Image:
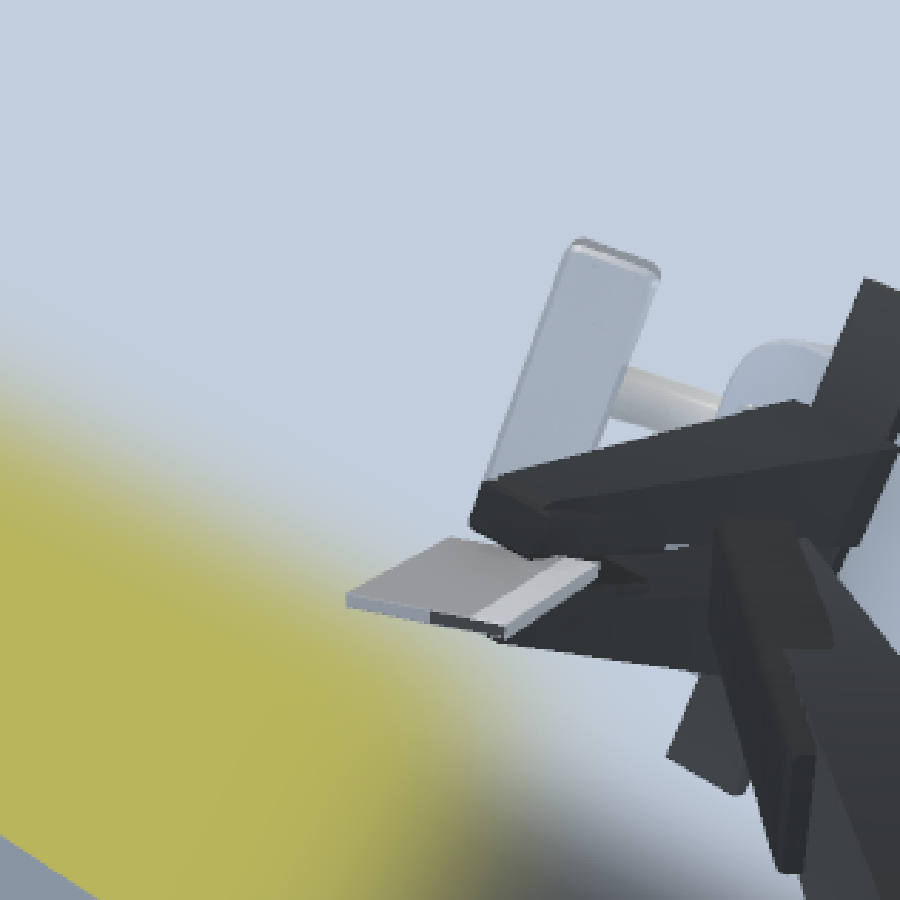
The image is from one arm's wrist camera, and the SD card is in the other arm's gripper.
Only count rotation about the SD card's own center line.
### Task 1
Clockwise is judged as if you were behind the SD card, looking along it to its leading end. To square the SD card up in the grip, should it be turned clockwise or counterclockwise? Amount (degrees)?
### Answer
15° counterclockwise

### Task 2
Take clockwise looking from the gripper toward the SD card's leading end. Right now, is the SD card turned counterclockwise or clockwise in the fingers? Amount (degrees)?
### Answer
15° clockwise

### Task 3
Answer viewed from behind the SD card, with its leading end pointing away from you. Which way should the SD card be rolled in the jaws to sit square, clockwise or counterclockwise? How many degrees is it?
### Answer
15° counterclockwise
